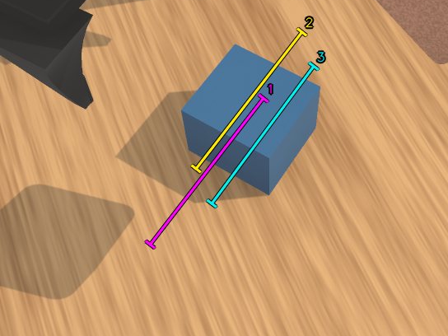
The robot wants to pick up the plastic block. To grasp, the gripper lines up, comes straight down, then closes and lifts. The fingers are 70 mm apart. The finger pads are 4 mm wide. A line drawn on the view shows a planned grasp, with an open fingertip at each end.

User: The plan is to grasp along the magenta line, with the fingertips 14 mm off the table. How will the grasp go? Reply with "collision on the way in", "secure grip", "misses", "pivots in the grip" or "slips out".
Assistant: collision on the way in
